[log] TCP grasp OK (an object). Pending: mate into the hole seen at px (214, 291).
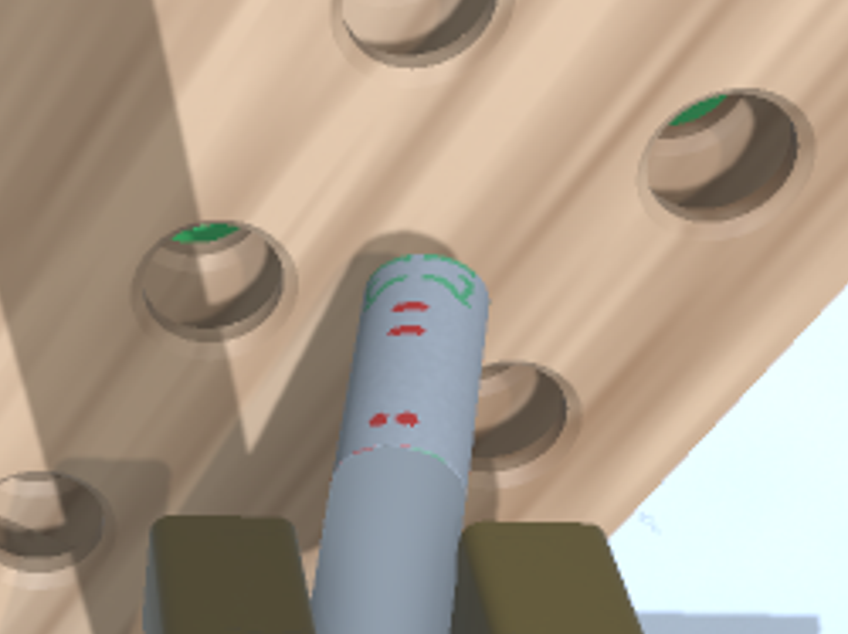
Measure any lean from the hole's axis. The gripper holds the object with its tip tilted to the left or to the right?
The tip is tilted to the right.
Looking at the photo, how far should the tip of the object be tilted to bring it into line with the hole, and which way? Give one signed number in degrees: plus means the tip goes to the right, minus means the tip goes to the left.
-15.4°
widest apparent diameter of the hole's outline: 143 px
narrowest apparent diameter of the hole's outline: 117 px
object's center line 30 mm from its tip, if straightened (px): (489, 519)
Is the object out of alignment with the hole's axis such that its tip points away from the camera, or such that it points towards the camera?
towards
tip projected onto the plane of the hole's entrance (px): (408, 231)
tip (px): (426, 296)
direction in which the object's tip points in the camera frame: [0.23, -0.75, 0.62]
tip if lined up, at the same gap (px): (224, 358)
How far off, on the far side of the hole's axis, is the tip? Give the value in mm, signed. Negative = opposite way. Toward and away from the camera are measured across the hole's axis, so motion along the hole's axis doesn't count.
-1.7
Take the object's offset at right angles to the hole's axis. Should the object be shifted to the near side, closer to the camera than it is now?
No
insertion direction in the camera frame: [0.01, -0.63, 0.77]
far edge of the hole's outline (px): (228, 347)
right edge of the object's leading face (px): (487, 294)
